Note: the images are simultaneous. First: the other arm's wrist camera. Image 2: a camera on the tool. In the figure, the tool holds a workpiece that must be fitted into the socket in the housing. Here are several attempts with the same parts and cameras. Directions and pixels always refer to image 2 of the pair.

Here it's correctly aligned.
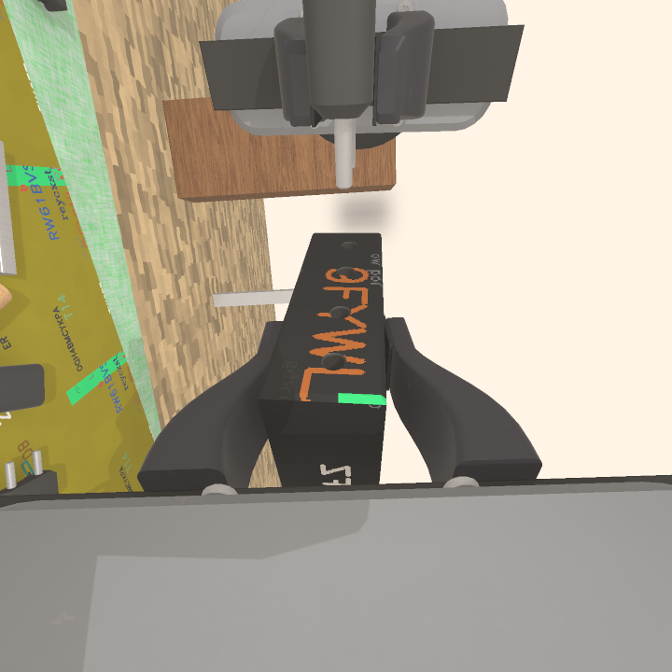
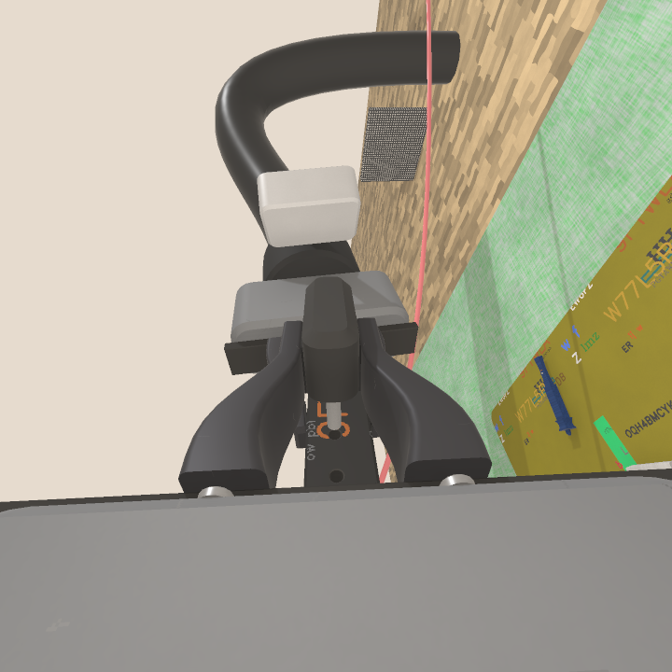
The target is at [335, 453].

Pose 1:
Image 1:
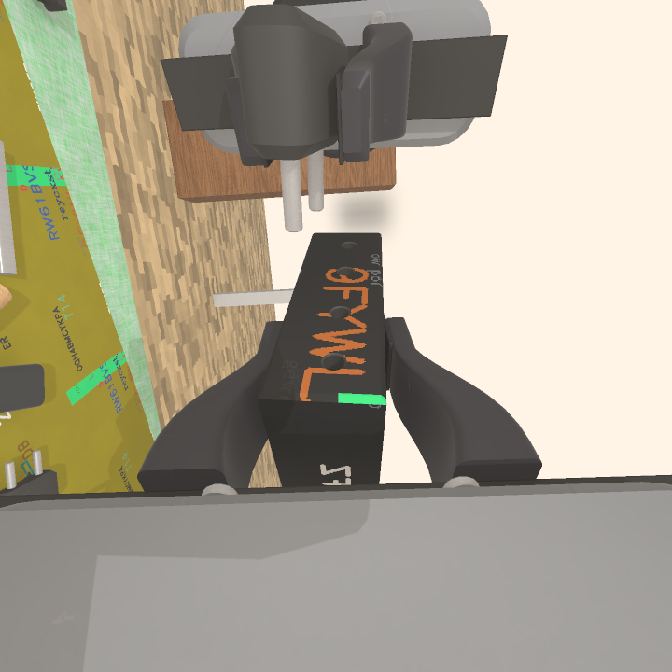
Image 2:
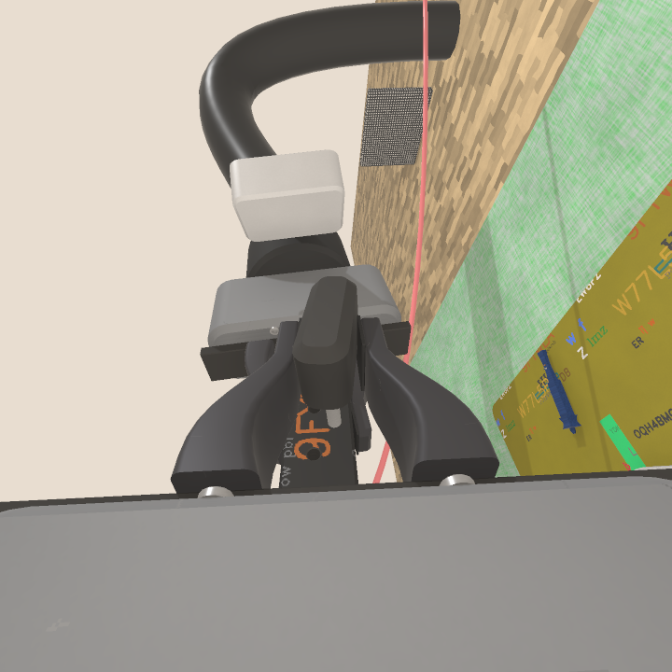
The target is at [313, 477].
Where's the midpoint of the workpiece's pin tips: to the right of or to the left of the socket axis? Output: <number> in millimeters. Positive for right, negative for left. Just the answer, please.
11.0
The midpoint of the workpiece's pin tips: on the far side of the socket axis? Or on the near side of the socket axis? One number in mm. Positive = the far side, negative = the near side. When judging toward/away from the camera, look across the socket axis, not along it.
15.9
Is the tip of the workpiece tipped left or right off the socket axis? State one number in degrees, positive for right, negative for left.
3
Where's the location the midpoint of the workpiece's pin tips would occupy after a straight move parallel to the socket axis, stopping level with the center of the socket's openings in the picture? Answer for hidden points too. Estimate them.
[340, 436]
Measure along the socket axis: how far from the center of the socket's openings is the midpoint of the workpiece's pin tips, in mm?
19.6 mm

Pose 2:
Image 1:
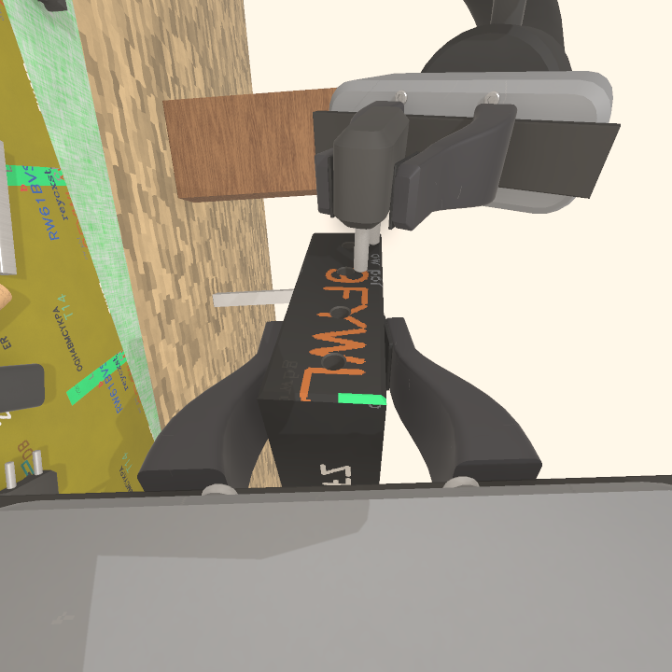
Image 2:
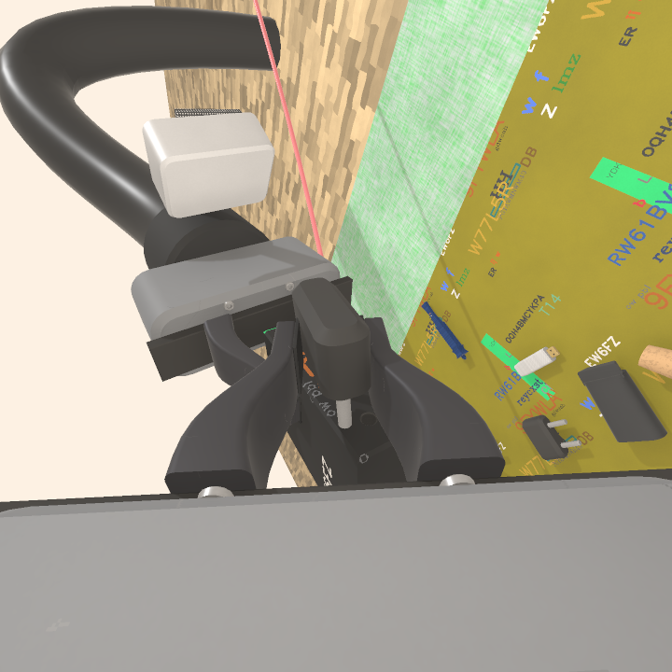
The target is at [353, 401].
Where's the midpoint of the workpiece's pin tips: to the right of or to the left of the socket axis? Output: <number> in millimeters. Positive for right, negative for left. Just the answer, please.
-6.0
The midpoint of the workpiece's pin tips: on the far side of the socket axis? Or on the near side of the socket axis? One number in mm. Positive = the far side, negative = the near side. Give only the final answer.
-2.8
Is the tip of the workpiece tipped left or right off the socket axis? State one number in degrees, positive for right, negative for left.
3
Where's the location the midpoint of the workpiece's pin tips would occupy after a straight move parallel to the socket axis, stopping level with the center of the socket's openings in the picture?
[336, 407]
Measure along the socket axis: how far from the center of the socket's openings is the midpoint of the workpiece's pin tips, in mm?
1.0 mm

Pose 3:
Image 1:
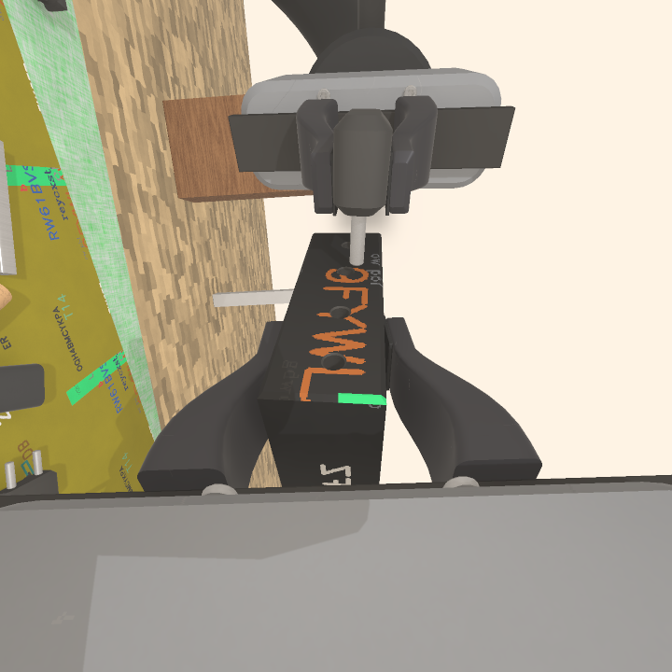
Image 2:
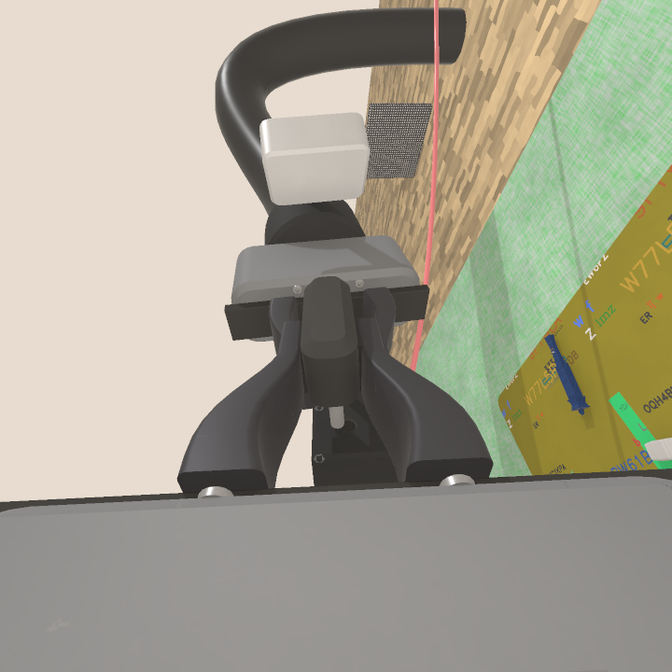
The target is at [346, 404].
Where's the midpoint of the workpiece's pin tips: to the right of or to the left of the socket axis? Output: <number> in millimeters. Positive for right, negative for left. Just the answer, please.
-3.3
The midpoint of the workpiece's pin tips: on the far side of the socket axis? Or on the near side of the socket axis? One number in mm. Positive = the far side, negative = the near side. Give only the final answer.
-0.4
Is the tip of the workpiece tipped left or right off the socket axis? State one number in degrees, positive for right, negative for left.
2
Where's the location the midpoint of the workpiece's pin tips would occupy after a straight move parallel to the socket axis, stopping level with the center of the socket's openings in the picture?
[336, 405]
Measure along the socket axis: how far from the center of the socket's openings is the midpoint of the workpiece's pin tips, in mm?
1.8 mm
